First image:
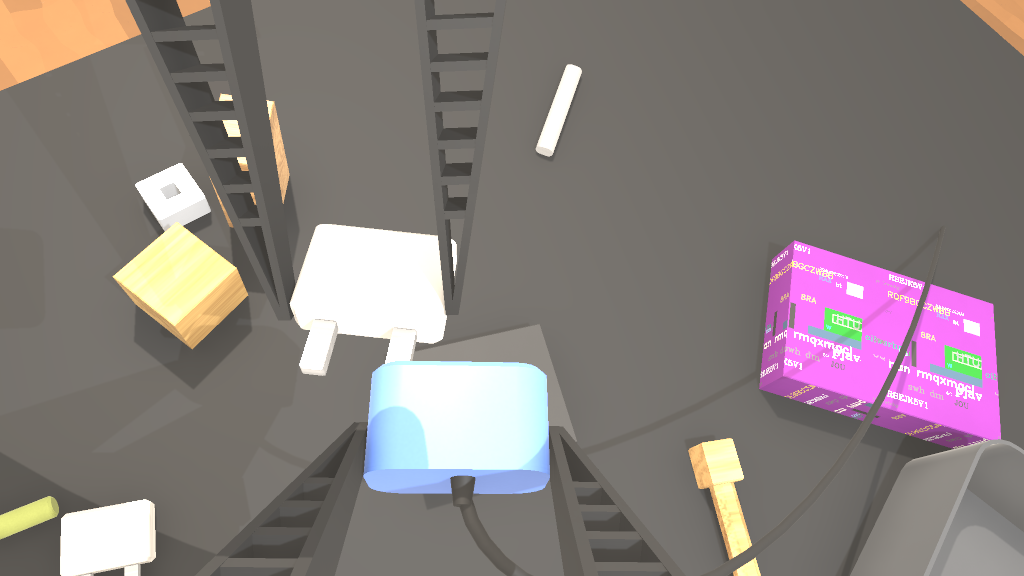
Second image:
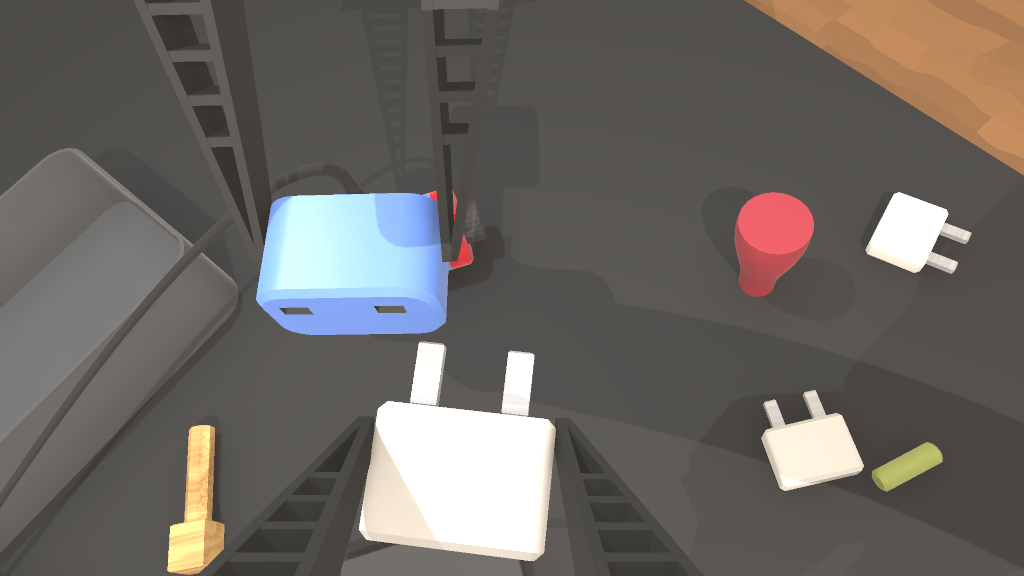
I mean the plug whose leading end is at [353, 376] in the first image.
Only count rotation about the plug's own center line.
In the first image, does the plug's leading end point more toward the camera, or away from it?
toward
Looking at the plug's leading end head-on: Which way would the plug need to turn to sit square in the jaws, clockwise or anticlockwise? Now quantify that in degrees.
5.2° anticlockwise
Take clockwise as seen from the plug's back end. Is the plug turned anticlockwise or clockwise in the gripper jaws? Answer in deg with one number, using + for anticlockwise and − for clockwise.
5.2
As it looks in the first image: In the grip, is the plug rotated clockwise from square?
yes
